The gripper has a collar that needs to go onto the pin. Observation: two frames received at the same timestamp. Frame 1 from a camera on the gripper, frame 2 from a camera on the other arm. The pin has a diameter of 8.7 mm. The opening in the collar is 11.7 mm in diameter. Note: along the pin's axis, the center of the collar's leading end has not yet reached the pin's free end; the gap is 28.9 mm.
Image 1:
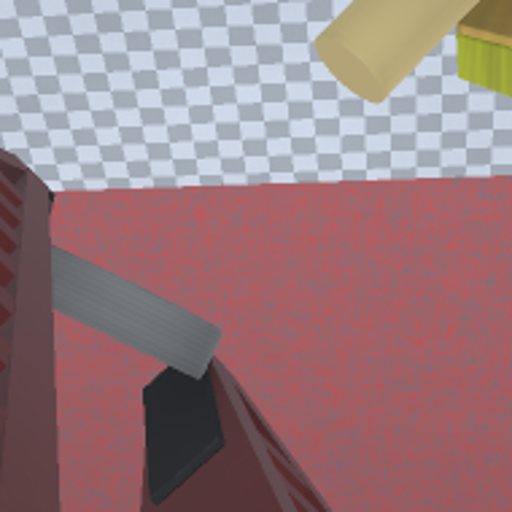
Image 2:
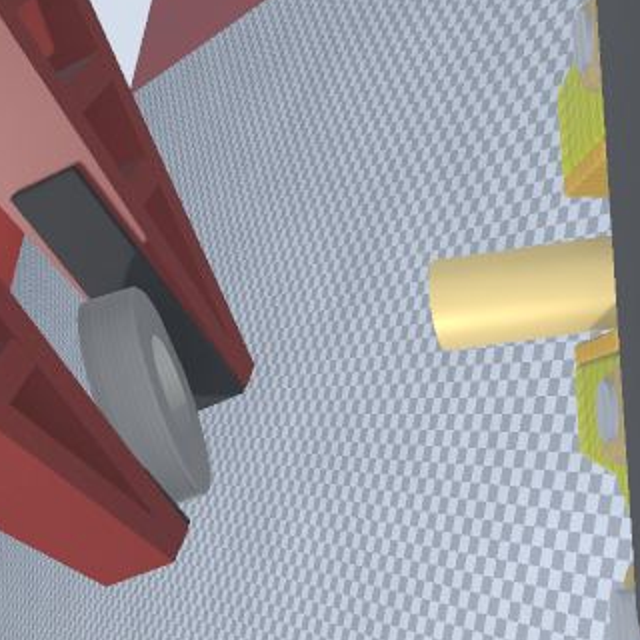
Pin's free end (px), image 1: [348, 70]
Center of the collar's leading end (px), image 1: [120, 281]
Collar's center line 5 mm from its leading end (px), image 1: [98, 328]
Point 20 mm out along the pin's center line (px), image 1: [203, 219]
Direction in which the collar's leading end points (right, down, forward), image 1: [0.44, -0.90, 0.04]
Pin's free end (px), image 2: [440, 305]
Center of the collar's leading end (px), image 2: [173, 390]
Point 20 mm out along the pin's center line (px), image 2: [238, 332]
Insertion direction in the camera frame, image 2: [0.99, -0.13, -0.11]
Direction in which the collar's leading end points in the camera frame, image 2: [0.94, -0.31, 0.15]
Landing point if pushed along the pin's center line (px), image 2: [454, 353]
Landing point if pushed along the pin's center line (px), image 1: [323, 72]
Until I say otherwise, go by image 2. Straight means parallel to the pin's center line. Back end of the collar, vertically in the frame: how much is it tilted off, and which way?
10°, down
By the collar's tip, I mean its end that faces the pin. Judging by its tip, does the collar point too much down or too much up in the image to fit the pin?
up
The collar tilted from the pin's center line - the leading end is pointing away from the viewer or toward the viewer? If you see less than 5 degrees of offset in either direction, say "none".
Away
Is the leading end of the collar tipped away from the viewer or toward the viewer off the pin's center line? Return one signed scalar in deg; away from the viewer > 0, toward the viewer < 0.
+16
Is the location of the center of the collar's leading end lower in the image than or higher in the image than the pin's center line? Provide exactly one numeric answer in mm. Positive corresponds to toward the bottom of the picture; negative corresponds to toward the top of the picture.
+5
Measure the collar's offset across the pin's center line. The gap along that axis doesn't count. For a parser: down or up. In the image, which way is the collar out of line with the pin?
down
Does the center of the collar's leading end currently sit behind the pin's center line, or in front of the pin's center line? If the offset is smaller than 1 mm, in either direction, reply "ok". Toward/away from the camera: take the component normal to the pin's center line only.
Behind
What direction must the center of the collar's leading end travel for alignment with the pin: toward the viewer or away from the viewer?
Toward
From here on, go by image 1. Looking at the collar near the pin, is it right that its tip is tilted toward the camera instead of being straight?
Yes
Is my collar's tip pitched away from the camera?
No.
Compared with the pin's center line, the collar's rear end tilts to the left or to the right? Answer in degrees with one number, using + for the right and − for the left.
+18
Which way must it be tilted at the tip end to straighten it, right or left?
right
